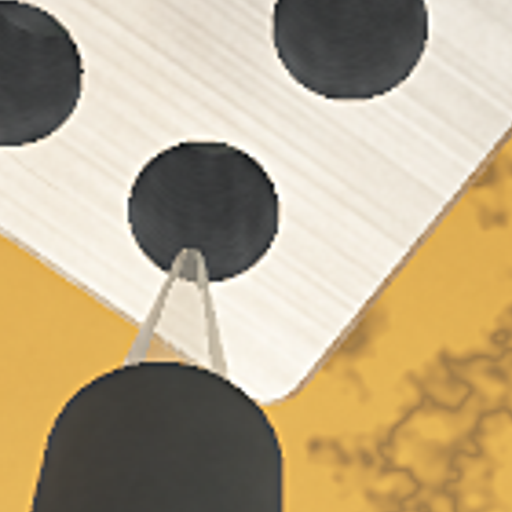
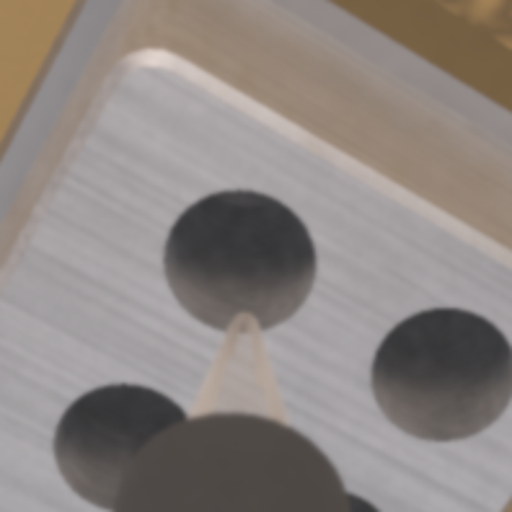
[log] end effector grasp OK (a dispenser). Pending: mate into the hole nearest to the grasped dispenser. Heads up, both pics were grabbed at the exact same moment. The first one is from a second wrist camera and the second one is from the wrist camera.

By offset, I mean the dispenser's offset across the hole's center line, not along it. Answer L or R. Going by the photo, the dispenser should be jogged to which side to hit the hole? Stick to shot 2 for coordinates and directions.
L
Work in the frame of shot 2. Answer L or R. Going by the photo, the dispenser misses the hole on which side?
R
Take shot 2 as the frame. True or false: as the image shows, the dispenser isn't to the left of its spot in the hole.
True
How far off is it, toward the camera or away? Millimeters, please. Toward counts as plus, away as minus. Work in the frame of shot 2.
-0.6 mm
